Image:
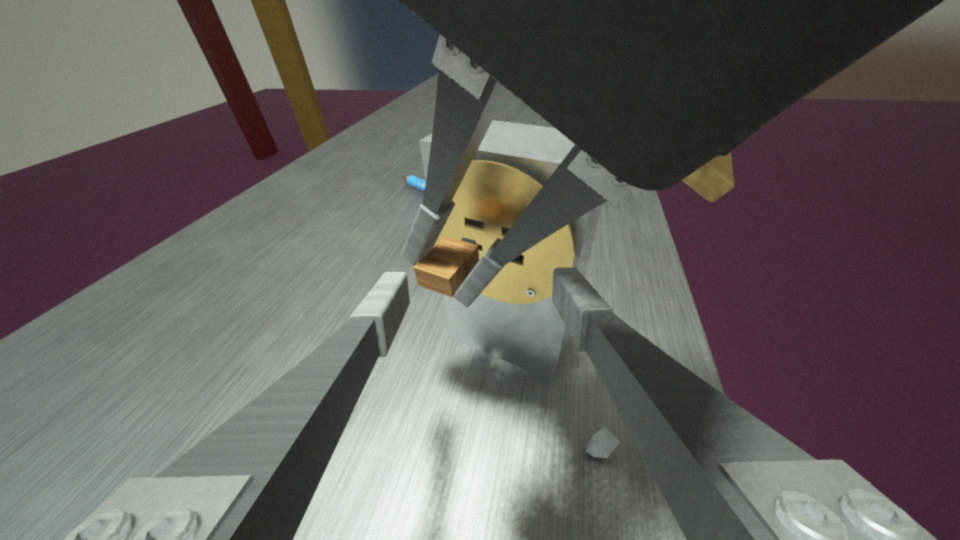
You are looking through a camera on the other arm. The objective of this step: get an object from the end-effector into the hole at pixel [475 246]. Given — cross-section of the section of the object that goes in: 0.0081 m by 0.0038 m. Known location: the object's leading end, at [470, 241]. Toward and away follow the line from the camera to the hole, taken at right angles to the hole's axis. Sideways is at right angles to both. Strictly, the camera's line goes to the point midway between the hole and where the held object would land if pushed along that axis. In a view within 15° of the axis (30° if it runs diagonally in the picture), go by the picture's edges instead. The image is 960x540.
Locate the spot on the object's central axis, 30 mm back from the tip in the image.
[439, 274]

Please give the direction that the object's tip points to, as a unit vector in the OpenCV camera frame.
[0.47, -0.59, 0.66]

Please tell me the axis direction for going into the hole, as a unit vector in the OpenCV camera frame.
[0.47, -0.59, 0.66]

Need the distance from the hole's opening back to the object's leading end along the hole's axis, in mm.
7.1 mm

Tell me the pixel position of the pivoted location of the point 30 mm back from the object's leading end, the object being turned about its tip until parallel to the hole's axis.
[439, 274]

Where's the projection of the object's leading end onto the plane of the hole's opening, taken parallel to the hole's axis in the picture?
[476, 234]

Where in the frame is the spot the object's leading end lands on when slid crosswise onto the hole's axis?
[469, 253]

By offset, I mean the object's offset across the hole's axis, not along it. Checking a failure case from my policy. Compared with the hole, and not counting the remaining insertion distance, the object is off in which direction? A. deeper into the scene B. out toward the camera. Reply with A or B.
B

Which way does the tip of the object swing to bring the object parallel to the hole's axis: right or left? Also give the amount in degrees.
0°

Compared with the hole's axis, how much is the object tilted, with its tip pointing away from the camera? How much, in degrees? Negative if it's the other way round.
0

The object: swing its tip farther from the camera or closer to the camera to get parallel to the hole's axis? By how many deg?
0°

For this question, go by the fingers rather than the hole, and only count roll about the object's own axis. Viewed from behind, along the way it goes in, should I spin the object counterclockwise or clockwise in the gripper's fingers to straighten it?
clockwise

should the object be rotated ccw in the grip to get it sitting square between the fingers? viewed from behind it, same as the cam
no

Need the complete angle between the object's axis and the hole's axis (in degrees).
0°
